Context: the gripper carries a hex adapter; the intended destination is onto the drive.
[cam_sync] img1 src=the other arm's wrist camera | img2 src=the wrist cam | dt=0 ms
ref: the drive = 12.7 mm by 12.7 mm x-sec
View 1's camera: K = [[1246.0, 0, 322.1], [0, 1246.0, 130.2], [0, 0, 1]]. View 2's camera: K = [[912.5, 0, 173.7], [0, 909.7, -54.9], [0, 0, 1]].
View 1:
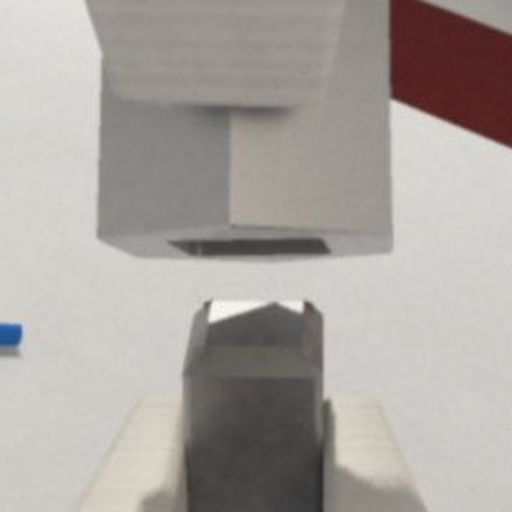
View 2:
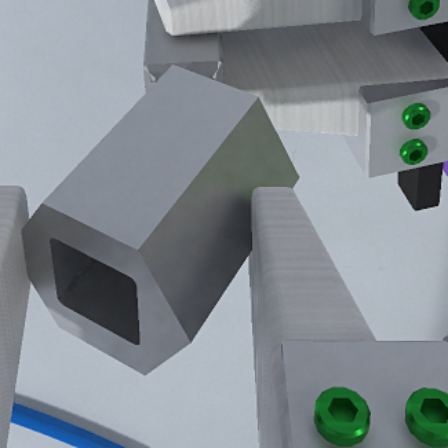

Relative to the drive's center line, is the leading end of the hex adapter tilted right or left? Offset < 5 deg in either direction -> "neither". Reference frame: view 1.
neither

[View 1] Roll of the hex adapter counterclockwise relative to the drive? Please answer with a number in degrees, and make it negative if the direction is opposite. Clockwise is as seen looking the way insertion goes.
-4

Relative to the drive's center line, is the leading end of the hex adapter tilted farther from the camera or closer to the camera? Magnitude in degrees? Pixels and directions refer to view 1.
closer, 31 deg

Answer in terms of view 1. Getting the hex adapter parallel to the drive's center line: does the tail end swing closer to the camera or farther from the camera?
closer

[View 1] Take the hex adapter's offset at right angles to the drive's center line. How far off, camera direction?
4.5 mm too close to the camera.

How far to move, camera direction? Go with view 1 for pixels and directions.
4.5 mm away from the camera.

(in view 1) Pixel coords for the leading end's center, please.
(253, 248)

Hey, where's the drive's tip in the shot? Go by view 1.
(255, 323)

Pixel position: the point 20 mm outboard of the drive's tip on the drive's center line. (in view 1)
(251, 120)

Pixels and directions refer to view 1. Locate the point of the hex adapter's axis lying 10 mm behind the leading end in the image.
(253, 135)

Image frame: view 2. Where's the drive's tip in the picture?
(185, 102)

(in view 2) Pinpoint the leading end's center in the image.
(215, 141)

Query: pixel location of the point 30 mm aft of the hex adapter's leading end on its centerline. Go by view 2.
(99, 286)

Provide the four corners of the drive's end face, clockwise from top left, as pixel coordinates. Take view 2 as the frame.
(149, 77), (216, 74), (219, 125), (155, 129)

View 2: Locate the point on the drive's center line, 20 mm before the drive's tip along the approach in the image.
(184, 193)

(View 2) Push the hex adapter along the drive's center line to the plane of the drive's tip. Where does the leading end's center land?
(213, 99)

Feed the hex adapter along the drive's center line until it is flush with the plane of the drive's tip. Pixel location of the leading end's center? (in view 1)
(255, 347)

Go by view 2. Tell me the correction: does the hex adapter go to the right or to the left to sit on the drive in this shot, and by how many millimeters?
To the left, 4.5 millimeters
